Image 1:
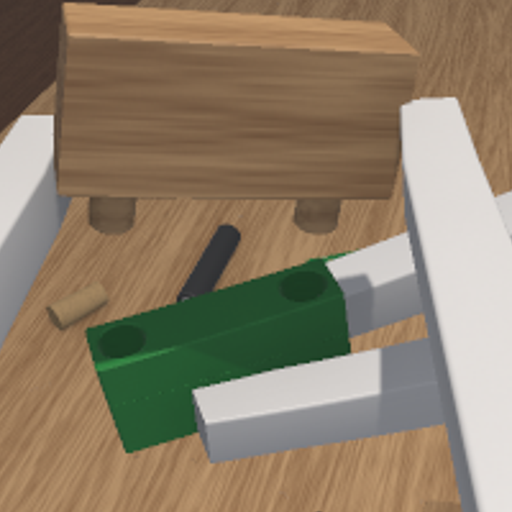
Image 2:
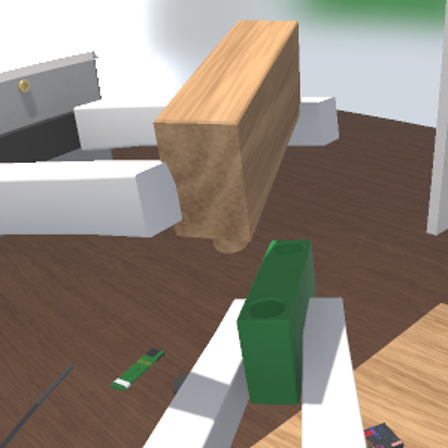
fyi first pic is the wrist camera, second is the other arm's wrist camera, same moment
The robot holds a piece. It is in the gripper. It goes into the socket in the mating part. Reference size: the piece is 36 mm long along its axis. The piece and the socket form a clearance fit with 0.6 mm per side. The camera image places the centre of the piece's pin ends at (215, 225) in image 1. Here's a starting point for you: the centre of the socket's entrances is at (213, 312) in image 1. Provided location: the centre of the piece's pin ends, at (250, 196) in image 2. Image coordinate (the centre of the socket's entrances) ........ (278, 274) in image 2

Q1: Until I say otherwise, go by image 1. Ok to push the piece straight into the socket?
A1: No. Tilt the piece's tail end 16° left and 7° towards the camera, pivoting on its leading end. Roll it 4° counterclockwise, as seen from its tail end. Shift the piece 4 mm left and 4 mm away from the camera. Then guide it straight in.
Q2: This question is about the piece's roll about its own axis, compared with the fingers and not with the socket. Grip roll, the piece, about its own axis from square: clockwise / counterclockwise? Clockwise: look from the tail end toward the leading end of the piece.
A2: Counterclockwise
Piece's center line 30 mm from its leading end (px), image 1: (236, 60)
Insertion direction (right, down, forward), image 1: [0.09, 0.89, 0.44]
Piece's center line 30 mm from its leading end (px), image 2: (239, 83)
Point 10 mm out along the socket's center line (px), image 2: (274, 239)
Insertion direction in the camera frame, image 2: [0.04, 0.92, 0.40]
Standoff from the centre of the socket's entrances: 23 mm
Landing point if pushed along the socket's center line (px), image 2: (260, 280)
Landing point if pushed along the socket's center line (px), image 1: (235, 321)
